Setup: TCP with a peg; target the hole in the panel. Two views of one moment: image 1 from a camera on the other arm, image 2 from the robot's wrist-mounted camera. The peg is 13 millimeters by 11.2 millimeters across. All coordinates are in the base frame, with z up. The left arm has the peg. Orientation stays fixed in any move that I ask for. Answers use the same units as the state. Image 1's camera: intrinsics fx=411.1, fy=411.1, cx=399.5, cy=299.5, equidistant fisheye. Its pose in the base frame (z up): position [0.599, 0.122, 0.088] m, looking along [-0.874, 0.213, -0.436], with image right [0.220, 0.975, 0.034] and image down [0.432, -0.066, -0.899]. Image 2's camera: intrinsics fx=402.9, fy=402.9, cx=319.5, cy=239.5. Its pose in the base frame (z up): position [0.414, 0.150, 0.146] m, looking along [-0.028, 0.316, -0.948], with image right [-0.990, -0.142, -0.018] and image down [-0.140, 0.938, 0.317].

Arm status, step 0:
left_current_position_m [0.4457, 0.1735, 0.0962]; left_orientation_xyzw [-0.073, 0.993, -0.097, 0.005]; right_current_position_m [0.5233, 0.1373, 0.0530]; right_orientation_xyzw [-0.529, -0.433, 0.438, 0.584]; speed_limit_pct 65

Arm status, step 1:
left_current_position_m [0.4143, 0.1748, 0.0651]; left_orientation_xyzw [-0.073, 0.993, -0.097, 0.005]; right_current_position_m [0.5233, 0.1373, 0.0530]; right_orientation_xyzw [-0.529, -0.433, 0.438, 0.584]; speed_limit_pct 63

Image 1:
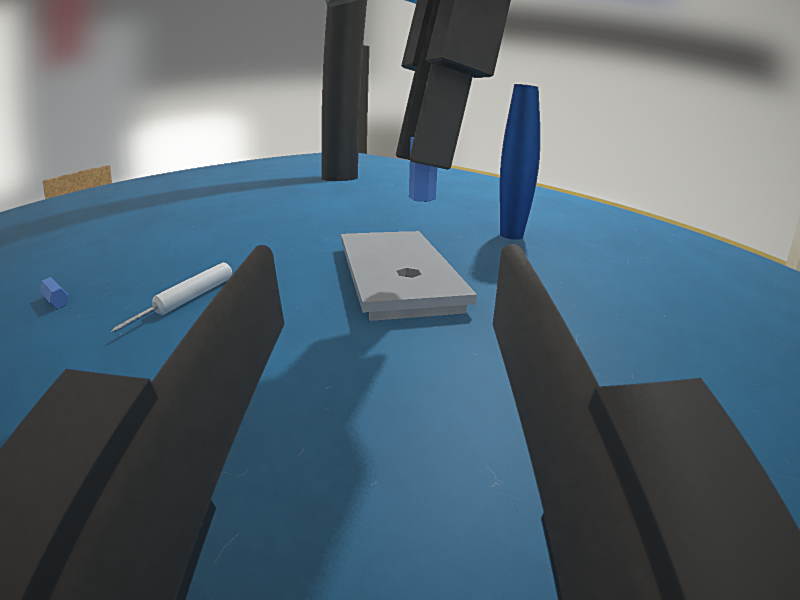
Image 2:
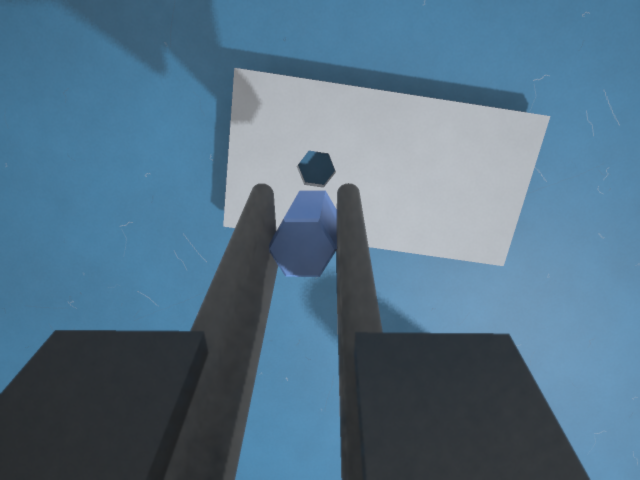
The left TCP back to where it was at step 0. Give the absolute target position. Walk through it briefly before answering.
Now at [0.4143, 0.1748, 0.0651]
Move by [0.0314, -0.0013, 0.0311]
x: 0.4143 + 0.0314 = 0.4457
y: 0.1748 - 0.0013 = 0.1735
z: 0.0651 + 0.0311 = 0.0962
=> [0.4457, 0.1735, 0.0962]

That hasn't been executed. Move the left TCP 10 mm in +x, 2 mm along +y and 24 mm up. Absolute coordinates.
[0.4243, 0.1768, 0.0891]
